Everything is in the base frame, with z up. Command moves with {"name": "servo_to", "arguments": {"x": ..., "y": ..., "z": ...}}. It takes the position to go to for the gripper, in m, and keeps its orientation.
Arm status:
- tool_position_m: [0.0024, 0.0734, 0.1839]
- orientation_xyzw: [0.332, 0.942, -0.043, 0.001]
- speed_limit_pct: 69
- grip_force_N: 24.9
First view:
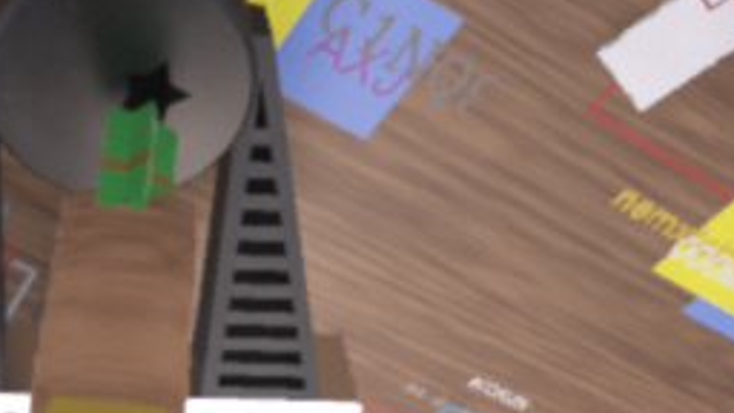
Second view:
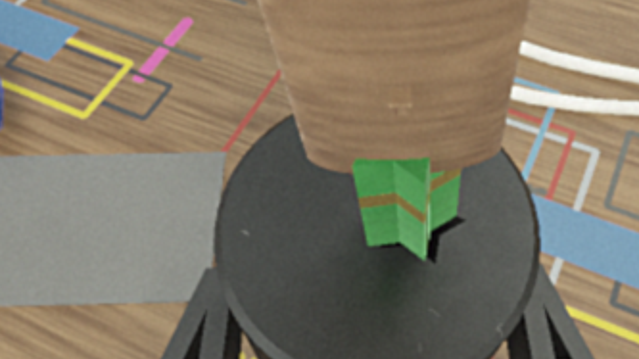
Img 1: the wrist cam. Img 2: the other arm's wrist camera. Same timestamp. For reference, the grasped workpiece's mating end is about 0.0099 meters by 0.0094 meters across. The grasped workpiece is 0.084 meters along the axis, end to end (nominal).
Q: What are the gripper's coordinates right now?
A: [0.0024, 0.0734, 0.1839]

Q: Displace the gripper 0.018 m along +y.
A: {"name": "servo_to", "arguments": {"x": 0.0024, "y": 0.0914, "z": 0.1839}}
